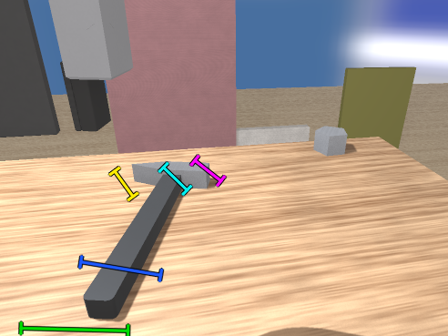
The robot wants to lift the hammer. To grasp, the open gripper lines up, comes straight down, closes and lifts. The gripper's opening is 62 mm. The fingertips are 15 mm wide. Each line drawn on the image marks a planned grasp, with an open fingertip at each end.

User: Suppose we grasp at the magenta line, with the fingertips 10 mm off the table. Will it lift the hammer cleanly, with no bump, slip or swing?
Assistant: No
